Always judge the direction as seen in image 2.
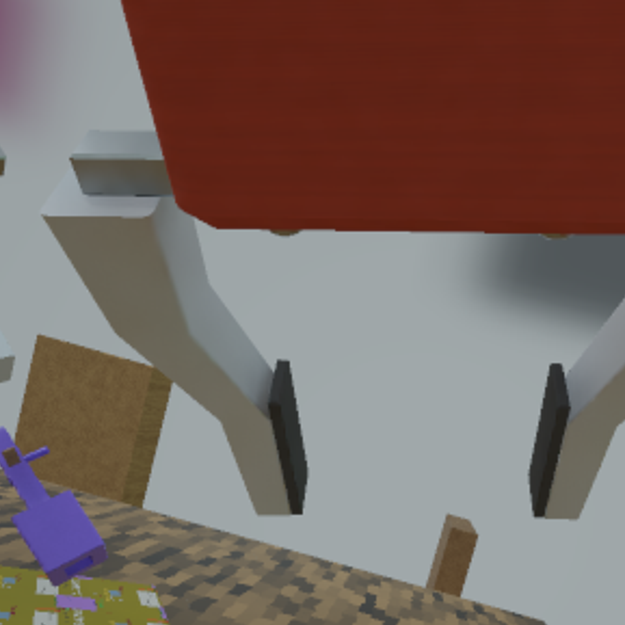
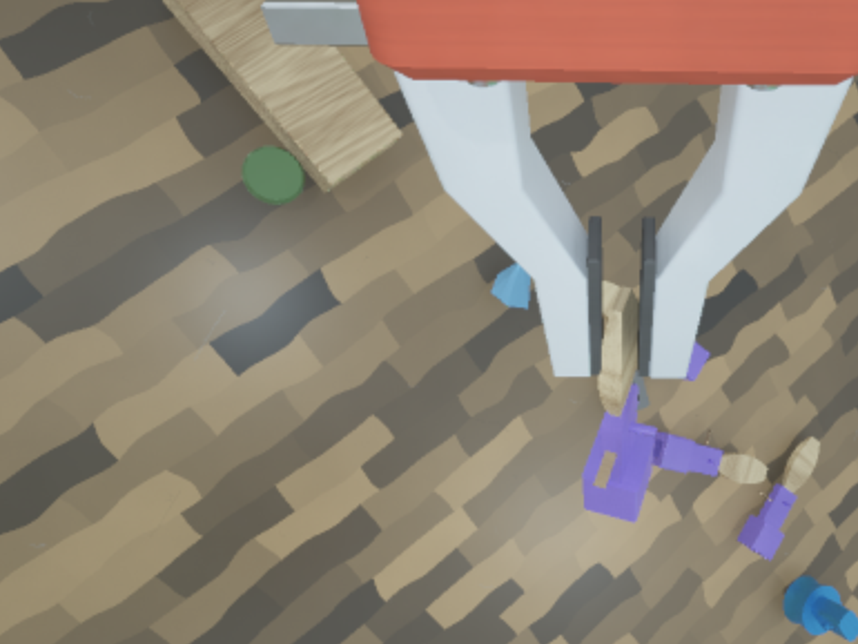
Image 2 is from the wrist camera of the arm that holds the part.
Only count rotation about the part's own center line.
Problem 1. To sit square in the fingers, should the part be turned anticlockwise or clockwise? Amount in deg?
Anticlockwise, 16°
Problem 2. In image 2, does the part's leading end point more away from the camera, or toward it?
Away
